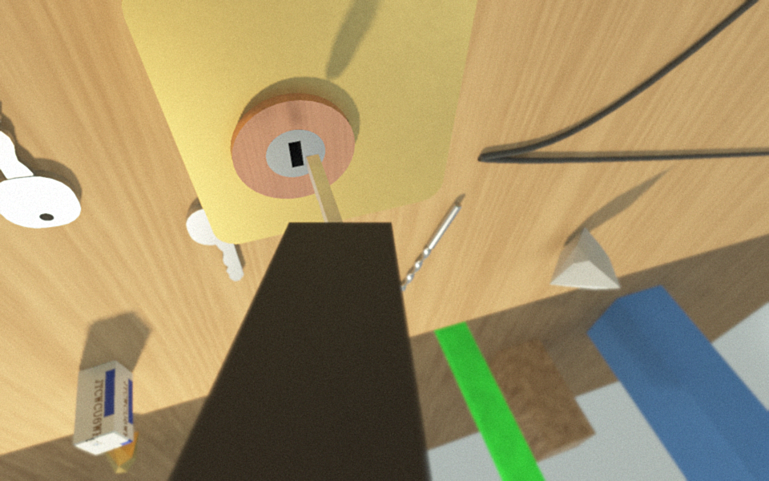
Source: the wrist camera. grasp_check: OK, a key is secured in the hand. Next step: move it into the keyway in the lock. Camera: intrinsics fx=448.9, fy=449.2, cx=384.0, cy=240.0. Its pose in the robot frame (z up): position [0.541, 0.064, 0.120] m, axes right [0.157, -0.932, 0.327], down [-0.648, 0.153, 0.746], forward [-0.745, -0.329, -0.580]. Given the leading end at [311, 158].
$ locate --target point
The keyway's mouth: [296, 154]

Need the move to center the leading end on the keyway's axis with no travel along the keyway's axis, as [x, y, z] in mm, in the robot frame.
[-3.8, 1.6, 0.0]
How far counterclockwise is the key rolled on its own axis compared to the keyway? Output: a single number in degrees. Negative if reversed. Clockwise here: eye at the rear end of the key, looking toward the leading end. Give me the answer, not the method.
2.2
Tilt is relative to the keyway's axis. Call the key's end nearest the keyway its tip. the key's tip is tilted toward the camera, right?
no
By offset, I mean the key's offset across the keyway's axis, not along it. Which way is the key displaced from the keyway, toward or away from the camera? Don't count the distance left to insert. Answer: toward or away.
toward
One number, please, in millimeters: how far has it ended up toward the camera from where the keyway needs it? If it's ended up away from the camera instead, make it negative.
+3 mm
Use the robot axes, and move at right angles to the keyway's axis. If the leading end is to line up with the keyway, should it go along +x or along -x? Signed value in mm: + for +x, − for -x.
-4
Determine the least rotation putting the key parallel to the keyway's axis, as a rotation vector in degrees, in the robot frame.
[1, -2, 0]
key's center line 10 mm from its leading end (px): [323, 193]
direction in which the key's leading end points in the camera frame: [-0.31, -0.73, 0.61]
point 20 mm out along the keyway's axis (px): [319, 223]
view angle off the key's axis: 39.7°
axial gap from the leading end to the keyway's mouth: 6 mm
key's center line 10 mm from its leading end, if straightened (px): [324, 194]
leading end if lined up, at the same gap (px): [303, 174]
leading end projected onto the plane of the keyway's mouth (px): [304, 138]
